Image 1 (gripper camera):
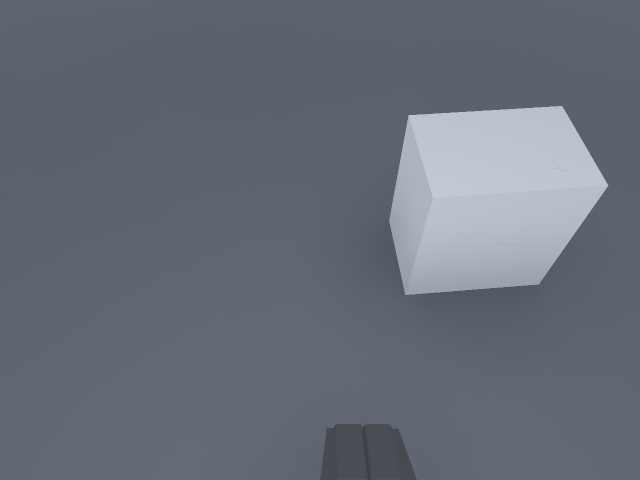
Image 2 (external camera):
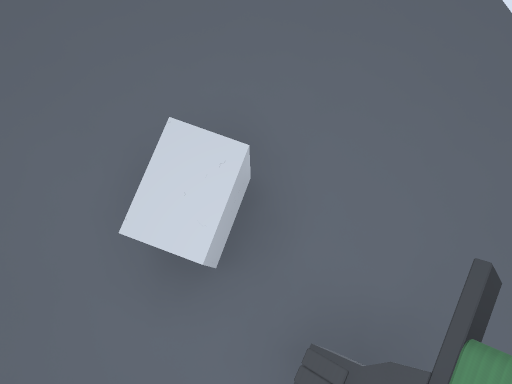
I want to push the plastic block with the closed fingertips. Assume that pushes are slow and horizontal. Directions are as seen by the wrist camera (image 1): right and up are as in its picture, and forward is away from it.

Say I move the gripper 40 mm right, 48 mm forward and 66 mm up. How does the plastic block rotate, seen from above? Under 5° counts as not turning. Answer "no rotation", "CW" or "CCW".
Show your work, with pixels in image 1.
The push goes from [361, 463] to [465, 209].
In image 1, it goes mostly up.
The center of mass is at [478, 206]. Projected to the push's height, it's at [470, 226].
The push's line passes left of the center of mass.
Pushing up, left of the center of mass, turns it clockwise.
Answer: CW

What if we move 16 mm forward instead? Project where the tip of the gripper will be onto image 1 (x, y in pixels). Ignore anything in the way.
[356, 437]

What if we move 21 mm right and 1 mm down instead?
[444, 467]

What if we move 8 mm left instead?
[329, 463]
